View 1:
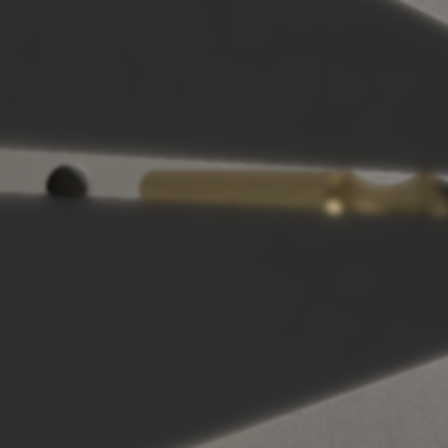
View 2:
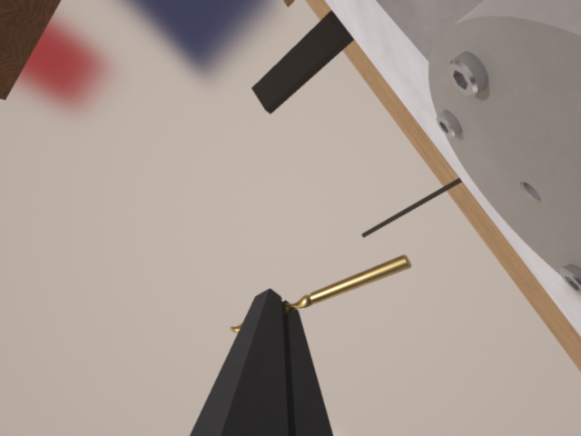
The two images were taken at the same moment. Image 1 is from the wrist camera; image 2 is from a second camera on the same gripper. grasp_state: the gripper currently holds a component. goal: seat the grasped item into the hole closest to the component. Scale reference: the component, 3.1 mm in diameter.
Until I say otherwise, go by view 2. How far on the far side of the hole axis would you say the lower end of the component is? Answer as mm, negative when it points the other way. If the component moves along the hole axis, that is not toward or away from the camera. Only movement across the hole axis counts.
-0.6

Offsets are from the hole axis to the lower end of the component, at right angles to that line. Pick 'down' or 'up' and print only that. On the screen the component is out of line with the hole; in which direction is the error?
down

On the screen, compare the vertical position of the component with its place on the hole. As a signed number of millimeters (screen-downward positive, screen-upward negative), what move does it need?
-1.2 mm

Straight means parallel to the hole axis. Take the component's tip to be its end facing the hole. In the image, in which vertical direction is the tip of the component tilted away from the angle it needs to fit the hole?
Down

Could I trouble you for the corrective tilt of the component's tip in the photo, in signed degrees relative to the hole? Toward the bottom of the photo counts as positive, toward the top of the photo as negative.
-4.7°

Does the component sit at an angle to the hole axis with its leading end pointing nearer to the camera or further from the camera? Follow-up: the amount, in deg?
Nearer, 5.6°
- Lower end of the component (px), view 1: (154, 189)
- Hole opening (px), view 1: (68, 186)
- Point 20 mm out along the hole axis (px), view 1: (147, 192)
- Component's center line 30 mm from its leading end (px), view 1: (389, 196)
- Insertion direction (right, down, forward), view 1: [-0.42, -0.05, 0.91]
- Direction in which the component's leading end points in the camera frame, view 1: [-0.53, -0.04, 0.85]
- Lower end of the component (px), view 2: (408, 260)
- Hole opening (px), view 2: (530, 192)
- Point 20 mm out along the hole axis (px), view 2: (426, 245)
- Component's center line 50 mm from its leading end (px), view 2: (249, 323)
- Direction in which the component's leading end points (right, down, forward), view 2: [0.75, -0.47, -0.47]
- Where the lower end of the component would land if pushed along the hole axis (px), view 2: (536, 197)
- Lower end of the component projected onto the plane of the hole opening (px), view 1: (55, 182)

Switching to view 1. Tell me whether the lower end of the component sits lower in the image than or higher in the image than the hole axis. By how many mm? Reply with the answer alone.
Higher, 0.3 mm

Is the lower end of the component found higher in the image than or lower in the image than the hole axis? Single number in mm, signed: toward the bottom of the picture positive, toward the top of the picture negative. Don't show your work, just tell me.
-0.3

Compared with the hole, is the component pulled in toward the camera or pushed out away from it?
Pulled in
